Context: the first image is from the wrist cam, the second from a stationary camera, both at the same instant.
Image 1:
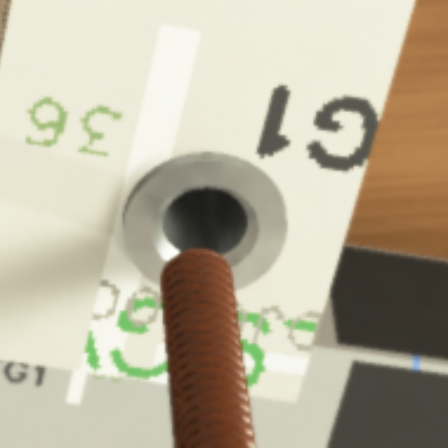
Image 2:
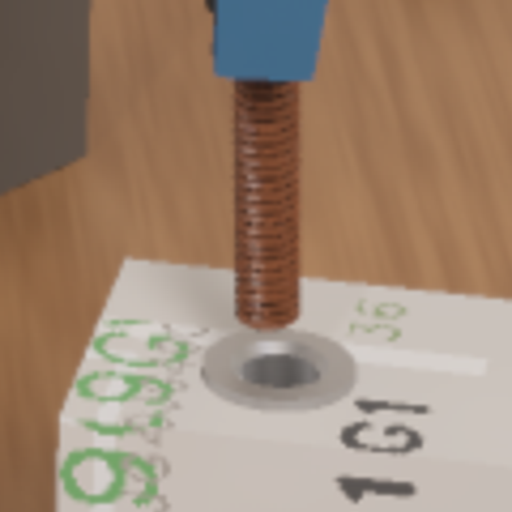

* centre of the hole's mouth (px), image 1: (205, 230)
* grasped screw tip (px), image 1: (195, 275)
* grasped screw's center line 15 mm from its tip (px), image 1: (211, 413)
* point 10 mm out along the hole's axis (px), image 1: (209, 310)
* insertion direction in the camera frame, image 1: [-0.04, -0.40, 0.92]
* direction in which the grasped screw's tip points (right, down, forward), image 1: [-0.09, -0.43, 0.90]
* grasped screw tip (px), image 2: (268, 315)
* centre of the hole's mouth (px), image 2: (279, 363)
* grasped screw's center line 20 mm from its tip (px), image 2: (267, 115)
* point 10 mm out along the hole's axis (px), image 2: (283, 263)
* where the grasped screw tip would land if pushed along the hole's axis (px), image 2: (266, 358)
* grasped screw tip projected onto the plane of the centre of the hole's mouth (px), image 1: (194, 241)

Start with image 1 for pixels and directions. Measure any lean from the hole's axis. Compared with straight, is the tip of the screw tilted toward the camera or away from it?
The tip is tilted 2.6° toward the camera.

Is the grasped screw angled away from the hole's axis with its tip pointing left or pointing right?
left

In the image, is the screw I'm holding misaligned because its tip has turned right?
No

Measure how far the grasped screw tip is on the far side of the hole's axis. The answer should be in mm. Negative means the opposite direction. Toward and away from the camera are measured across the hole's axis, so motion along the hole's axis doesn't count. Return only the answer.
1

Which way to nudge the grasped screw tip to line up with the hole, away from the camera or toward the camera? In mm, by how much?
toward, 1 mm

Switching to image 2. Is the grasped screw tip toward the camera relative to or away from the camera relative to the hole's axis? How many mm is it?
away, 1 mm

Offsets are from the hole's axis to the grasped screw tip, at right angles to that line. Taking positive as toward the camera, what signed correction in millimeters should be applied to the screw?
+1 mm
